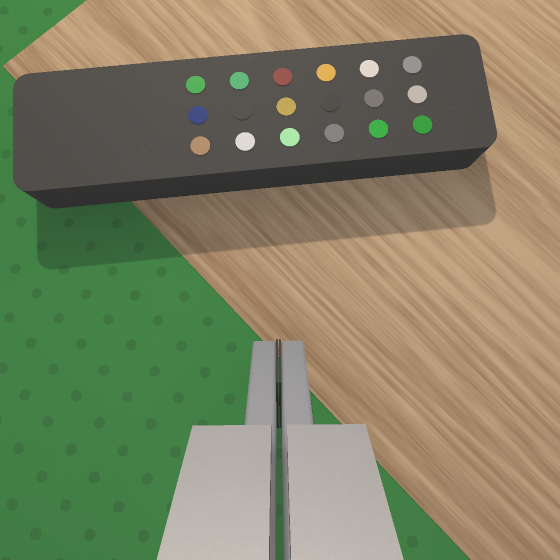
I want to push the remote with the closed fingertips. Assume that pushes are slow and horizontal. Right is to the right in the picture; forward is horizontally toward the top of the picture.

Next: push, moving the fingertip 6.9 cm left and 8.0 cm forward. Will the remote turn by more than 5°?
Yes
